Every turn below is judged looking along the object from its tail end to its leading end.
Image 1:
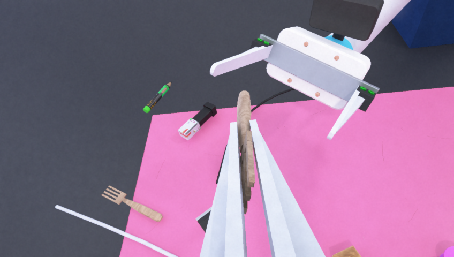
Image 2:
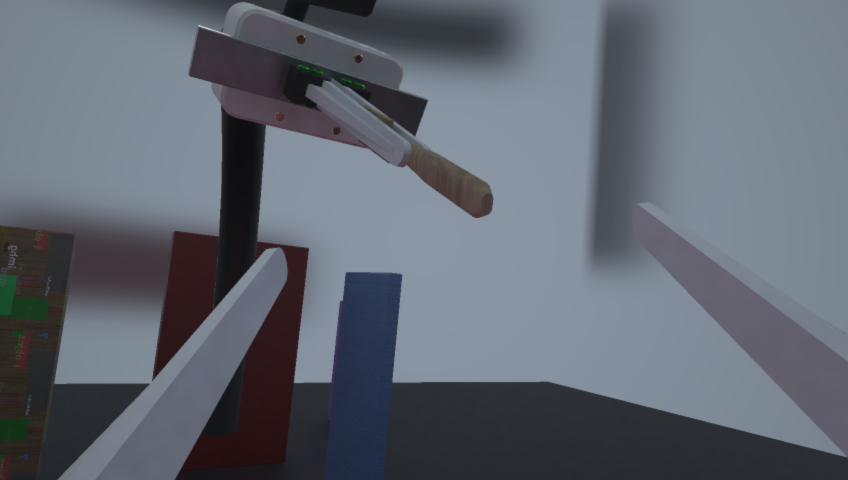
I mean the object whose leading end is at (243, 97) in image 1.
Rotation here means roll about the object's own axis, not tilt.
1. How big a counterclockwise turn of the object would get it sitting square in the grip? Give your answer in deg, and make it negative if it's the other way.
19

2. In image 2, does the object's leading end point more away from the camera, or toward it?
Toward

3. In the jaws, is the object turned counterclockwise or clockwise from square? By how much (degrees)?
19 degrees clockwise

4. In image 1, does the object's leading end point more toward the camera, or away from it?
Away
